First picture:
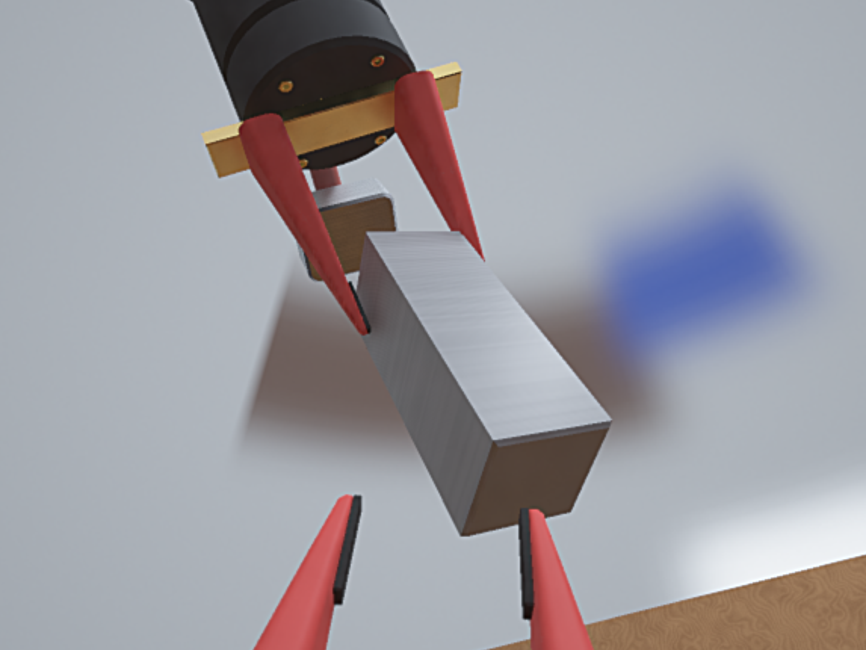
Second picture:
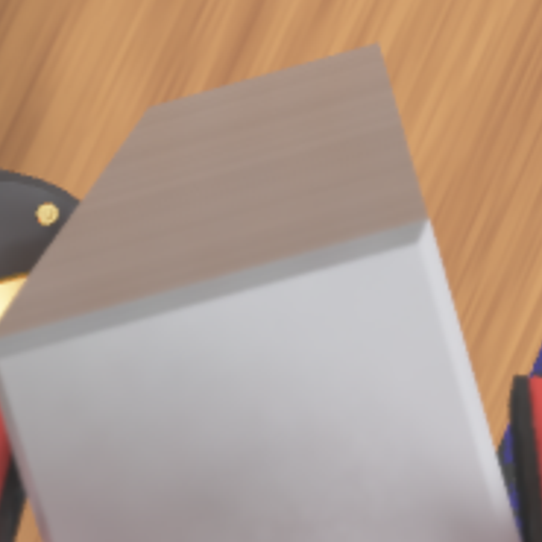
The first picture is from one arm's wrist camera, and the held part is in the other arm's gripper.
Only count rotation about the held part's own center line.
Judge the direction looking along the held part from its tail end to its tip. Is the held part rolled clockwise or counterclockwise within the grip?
counterclockwise
